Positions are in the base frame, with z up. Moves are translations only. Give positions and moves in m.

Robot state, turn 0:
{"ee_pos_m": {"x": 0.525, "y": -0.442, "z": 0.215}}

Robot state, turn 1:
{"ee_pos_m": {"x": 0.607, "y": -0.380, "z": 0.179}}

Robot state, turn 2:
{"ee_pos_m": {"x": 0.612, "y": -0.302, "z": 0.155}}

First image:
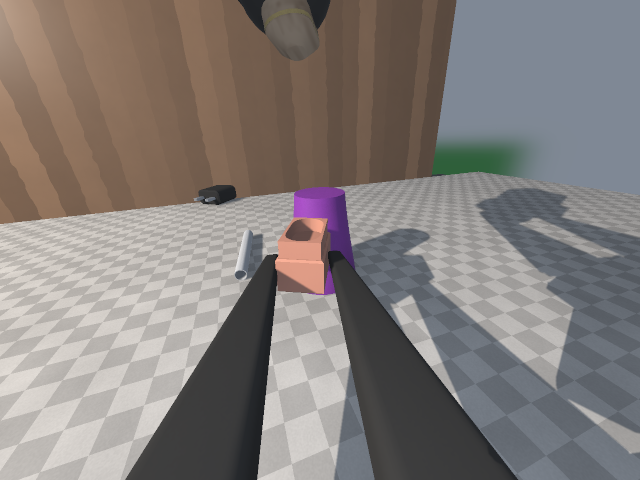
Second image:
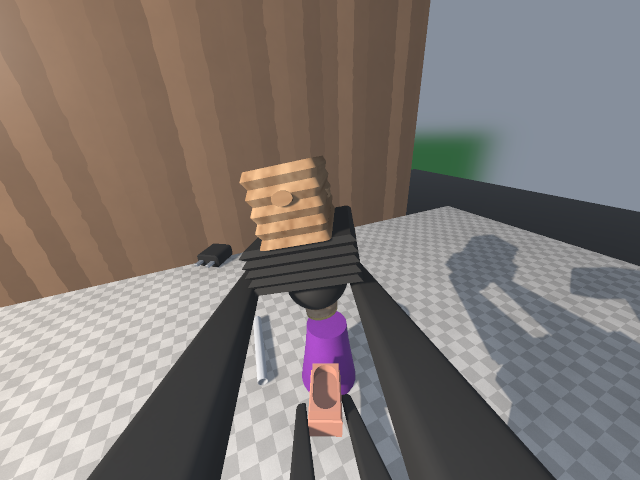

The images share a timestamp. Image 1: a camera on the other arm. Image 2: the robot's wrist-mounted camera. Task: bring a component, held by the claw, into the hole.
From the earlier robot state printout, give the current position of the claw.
{"x": 0.612, "y": -0.302, "z": 0.155}
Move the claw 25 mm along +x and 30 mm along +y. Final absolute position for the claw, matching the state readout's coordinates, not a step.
{"x": 0.637, "y": -0.272, "z": 0.155}
